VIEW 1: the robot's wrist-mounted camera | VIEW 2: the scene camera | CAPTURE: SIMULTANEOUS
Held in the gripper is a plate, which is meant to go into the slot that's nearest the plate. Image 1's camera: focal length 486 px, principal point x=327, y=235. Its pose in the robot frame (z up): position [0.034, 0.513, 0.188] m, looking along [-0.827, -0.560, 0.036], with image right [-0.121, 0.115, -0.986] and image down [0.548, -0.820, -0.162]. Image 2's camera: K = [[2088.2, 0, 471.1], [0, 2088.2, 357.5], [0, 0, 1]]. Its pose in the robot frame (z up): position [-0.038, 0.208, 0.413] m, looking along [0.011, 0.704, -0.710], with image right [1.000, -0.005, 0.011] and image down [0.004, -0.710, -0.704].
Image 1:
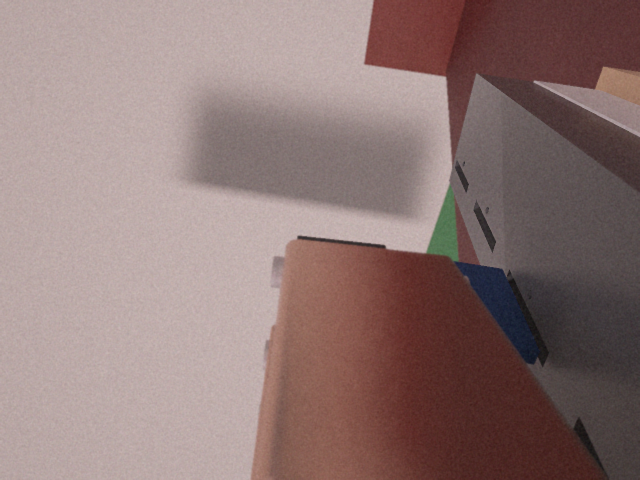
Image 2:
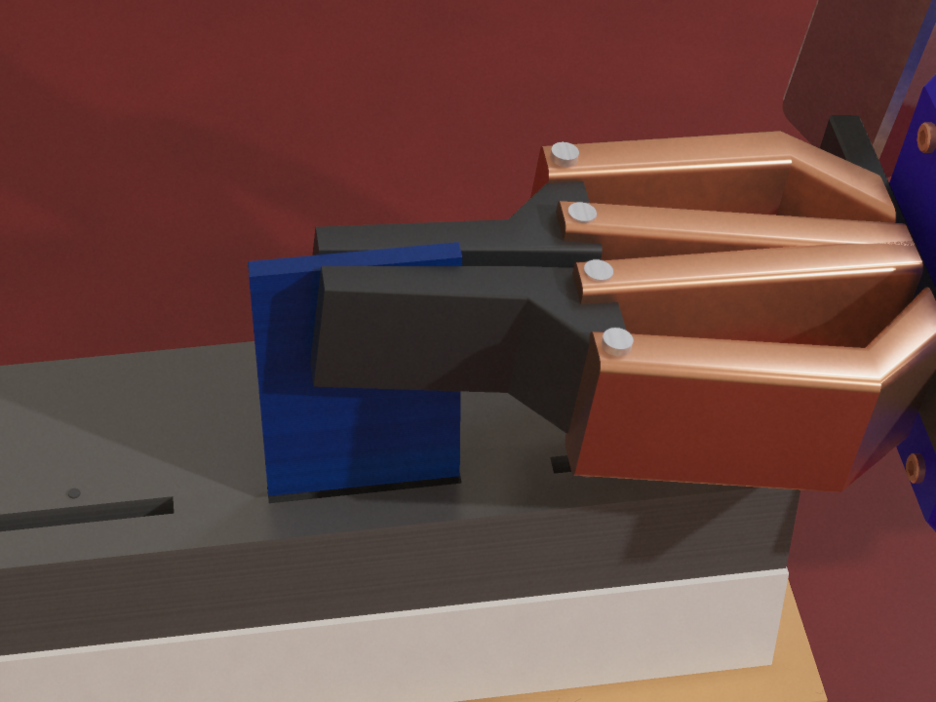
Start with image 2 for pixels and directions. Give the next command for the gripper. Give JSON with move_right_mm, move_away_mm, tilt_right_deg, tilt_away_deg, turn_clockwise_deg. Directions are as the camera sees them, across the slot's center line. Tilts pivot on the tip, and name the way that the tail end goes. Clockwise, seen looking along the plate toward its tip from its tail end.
{"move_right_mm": 0.2, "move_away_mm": 0.0, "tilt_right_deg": 0, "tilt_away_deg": 0, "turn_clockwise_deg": 0}
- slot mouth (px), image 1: x=523, y=312
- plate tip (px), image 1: x=517, y=310
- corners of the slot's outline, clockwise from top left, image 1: x=509, y=269, x=549, y=352, x=542, y=368, x=504, y=281
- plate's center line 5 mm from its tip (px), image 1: x=494, y=307
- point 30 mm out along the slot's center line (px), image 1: x=391, y=290
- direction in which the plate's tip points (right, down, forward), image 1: [0.99, 0.16, -0.04]
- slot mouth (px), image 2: x=364, y=484
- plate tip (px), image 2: x=363, y=479
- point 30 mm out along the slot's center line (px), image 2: x=359, y=360
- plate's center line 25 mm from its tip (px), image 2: x=359, y=376
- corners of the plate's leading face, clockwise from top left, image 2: x=266, y=481, x=456, y=461, x=459, y=476, x=268, y=496
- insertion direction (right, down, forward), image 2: [-0.01, 0.70, 0.71]
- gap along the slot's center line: 1.5 mm
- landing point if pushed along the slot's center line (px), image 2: x=363, y=484
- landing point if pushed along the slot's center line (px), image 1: x=523, y=311
